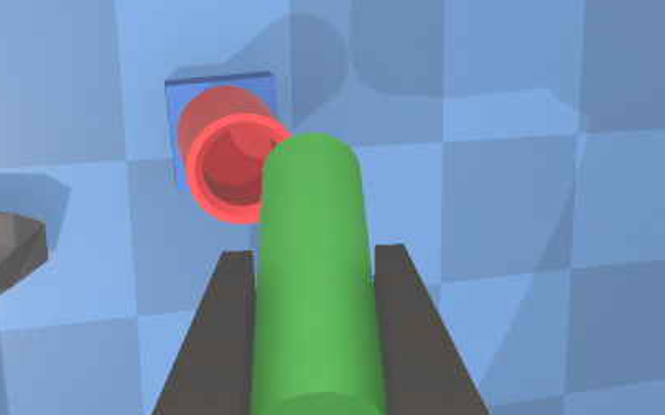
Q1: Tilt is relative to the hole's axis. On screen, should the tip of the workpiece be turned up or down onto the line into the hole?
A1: down
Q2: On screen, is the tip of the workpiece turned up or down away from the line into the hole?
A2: up
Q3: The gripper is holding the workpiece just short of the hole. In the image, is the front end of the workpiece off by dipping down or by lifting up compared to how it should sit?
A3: up
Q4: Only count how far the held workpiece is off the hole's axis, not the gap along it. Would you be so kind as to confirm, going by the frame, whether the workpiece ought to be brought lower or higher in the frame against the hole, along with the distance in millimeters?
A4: Lower, 9.7 mm
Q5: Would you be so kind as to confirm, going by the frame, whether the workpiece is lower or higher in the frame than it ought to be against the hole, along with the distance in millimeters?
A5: Higher, 9.7 mm
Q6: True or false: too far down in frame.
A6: False
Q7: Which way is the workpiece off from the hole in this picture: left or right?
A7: right
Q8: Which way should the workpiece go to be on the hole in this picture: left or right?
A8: left
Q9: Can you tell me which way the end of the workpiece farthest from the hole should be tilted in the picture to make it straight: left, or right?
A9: Right
